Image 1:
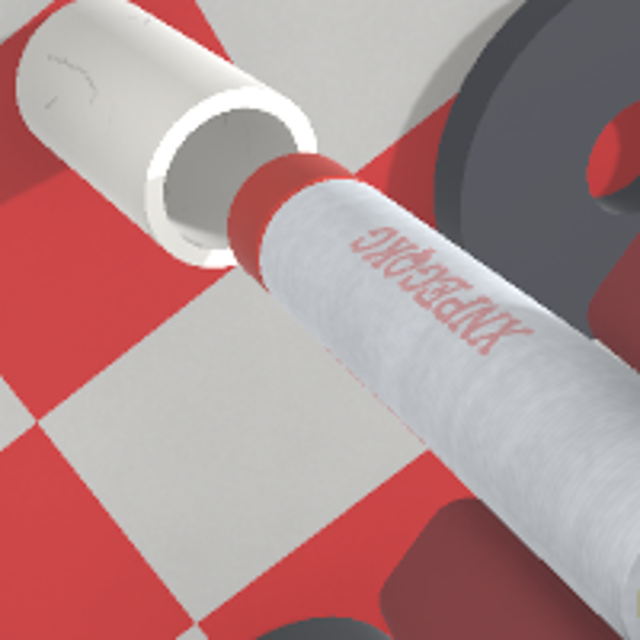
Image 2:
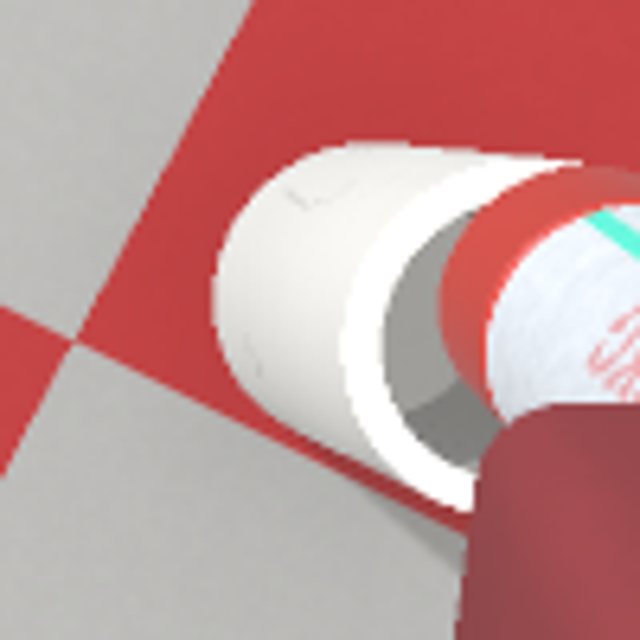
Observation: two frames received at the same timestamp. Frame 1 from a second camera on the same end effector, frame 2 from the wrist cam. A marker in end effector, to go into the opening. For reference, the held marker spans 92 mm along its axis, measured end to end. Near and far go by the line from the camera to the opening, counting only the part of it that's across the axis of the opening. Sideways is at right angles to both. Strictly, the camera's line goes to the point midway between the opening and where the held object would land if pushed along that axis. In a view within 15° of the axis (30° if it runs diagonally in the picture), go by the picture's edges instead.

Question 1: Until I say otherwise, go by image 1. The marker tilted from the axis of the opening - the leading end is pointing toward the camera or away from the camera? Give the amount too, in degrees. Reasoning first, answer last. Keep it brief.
If it were straight, the marker would be seen about 36° from end-on
It's seen about 27° from end-on
Its rear end leans 36 - 27 = 9° toward the camera, so its leading end points away from the camera
=> Away, 9°
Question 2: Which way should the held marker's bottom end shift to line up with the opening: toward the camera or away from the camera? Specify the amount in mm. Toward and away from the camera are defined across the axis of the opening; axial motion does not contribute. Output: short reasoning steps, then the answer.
Image 1: leading end at [289, 216], opening at [232, 180]
Image 2: leading end at [566, 291], opening at [524, 340]
Let g be the gap along the axis, d the offset away from image 1's camera, and s the offset downward in image 1
s ≈ -0.4 mm
In image 1 it looks 5.7 mm out along the axis: 0.55 g + 0.83 d = 5.7
In image 2 it looks -2.5 mm across the axis (down is positive): -0.99 d - 0.12 s = -2.5
Solving: g = 6.5 mm, d = 2.6 mm
=> Toward, 2.6 mm
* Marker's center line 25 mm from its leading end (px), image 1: [410, 316]
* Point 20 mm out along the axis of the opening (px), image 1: [348, 265]
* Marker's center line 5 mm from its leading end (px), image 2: [599, 318]
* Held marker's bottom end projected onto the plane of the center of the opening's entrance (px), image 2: [526, 282]
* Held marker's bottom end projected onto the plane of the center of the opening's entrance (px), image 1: [254, 190]
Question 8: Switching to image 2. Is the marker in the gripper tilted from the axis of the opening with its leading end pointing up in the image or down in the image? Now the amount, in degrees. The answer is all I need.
Up, 9°
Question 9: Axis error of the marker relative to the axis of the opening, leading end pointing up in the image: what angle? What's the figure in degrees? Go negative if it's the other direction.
9
